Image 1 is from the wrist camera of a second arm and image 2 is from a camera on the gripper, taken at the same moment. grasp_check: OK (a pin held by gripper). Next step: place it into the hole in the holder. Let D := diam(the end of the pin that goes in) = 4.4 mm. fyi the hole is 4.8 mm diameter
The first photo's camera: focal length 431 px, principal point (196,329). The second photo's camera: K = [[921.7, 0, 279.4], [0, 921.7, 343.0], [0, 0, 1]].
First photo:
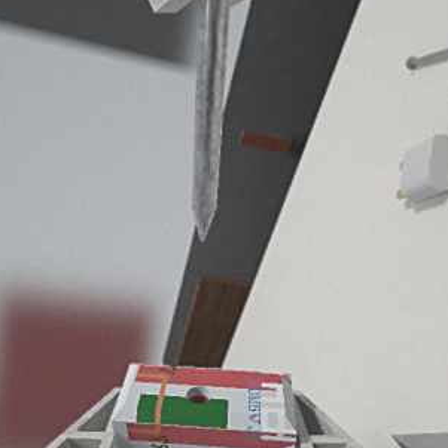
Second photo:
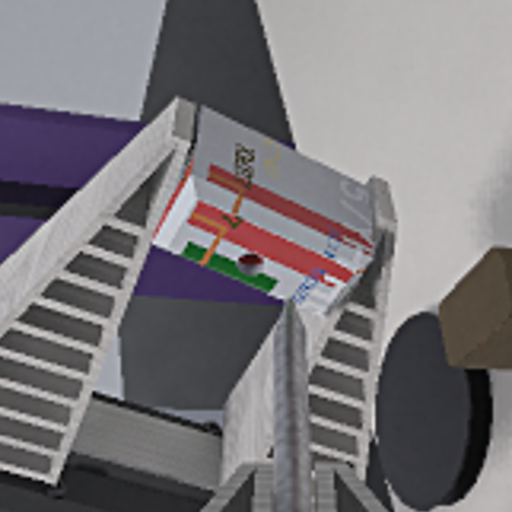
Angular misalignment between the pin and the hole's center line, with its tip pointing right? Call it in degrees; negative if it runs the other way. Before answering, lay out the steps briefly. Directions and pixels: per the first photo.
Tip at (202,240)
30 mm back along its center line: (211,53)
If it were straight, that would be at (201,51)
The difference has a component of 10.5 px right
At about 6.89 px/mm, that's 10.5 / 6.89 = 1.5 mm
Its rear end leans asin(1.5 / 30) = 3° that way, so its tip points left
Final answer: -3
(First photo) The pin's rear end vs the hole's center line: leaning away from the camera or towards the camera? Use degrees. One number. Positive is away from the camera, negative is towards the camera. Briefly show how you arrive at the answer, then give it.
If it were straight, the pin would be seen about 65° from end-on
It's seen about 62° from end-on
Its rear end leans 65 - 62 = 3° towards the camera, so its tip points away from the camera
Final answer: -3
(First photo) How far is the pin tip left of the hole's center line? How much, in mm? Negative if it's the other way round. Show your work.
Tip at (202,240), hole at (198,395)
Gap along the axis ≈ 25.1 mm
Pushed straight in, it lands at (202,344)
Its miss has a component of 4.8 px right
Scale that way ≈ 4.8 px/mm
Offset = 4.8 / 4.8 = 1.0 mm
Final answer: -1.0
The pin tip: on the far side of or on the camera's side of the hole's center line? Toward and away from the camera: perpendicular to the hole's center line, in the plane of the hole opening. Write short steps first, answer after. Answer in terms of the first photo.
The first photo: tip at (202,240), hole at (198,395)
The second photo: tip at (289,298), hole at (250,264)
Let g be the gap along the axis, d the offset away from the first photo's camera, and s the offset to the right in the first photo
s ≈ 1.0 mm
In the first photo it looks 28.8 mm out along the axis: 0.7 g + 0.71 d - 0.01 s = 28.8
In the second photo it looks 4.4 mm out along the axis: 0.63 g - 0.74 d + 0.24 s = 4.4
Solving: g = 25.1 mm, d = 15.8 mm
Final answer: Far side
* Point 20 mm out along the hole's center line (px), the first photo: (197,309)
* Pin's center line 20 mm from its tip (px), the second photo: (291,411)
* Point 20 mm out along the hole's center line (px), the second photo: (244,345)
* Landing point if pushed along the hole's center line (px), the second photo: (292,195)
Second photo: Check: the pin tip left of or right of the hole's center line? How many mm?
6.3 mm right
